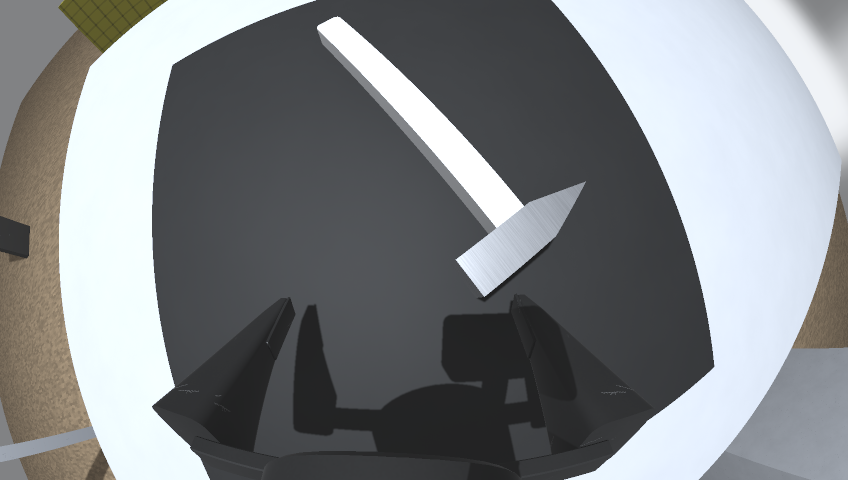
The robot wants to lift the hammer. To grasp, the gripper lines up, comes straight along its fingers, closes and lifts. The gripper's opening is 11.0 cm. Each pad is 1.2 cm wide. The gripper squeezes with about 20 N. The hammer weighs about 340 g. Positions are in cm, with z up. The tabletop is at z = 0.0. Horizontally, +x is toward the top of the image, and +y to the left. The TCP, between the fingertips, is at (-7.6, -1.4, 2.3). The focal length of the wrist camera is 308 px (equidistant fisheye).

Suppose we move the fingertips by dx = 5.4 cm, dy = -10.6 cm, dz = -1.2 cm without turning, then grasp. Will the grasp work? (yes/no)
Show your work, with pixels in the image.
Open fingertips: (494, 210) and (644, 212)
Their height above the table: 1.1 cm
Way in: a finger hits the hammer at (500, 236).
Answer: no

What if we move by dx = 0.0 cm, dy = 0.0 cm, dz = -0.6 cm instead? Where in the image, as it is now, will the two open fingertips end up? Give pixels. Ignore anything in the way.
(297, 305) and (509, 302)

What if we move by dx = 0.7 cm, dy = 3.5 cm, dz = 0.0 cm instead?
(238, 288) and (443, 290)

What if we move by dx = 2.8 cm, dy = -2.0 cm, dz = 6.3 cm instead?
(279, 217) and (615, 212)

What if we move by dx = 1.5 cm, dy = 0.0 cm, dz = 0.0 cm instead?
(293, 276) and (511, 272)

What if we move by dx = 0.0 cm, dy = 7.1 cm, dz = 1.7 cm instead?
(172, 294) and (361, 303)

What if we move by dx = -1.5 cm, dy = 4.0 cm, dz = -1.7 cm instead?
(244, 327) and (429, 333)
